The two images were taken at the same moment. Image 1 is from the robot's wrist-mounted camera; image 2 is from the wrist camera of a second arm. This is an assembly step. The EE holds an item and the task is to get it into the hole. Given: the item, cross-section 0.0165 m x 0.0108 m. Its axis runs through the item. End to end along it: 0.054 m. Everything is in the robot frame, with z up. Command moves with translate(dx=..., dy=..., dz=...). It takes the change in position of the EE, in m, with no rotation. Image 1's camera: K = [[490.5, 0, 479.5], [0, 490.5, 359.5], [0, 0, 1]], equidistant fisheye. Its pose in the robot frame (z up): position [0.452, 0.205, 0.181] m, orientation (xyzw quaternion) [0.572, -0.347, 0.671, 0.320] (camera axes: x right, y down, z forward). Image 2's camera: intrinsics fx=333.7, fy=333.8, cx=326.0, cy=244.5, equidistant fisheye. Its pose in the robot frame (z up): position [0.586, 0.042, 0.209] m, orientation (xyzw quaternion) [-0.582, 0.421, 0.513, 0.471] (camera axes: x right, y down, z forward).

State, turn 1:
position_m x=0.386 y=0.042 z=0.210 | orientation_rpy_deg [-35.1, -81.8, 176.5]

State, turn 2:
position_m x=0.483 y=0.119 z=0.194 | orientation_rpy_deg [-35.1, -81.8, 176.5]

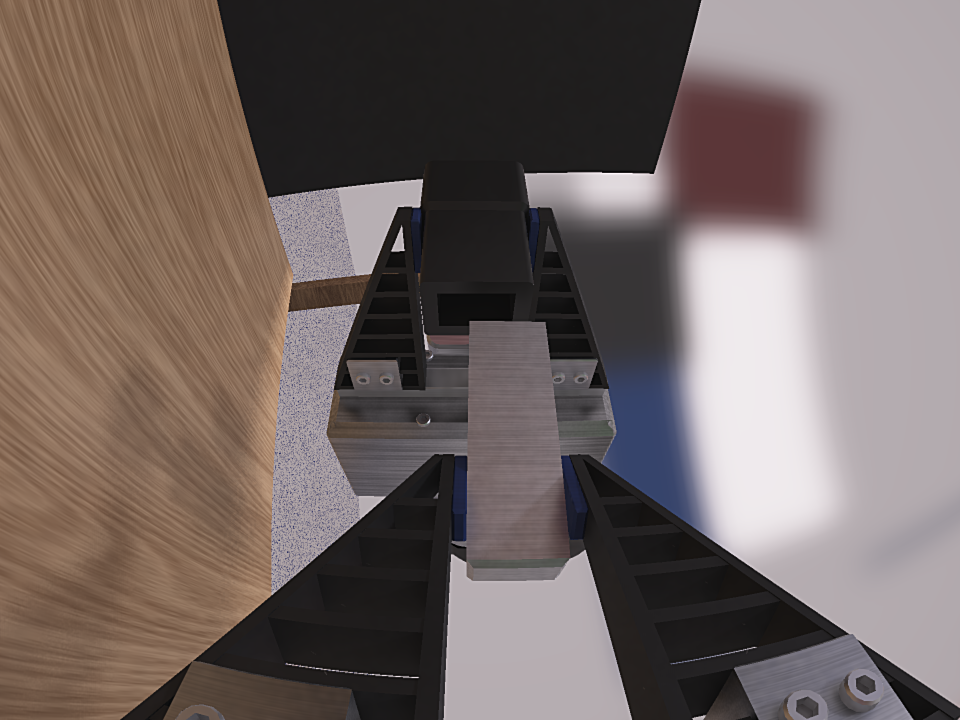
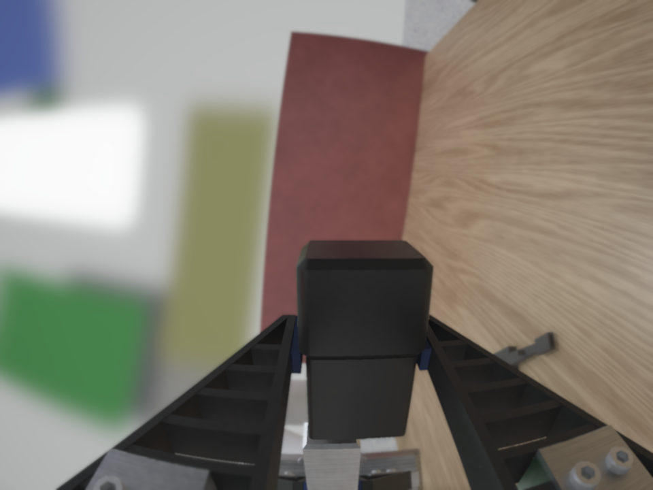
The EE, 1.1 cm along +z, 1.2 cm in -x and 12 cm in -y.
translate(dx=-0.012, dy=-0.120, dz=0.011)

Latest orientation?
[-35.1, -81.8, 176.5]

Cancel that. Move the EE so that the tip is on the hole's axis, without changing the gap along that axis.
translate(dx=0.001, dy=0.000, dz=-0.007)
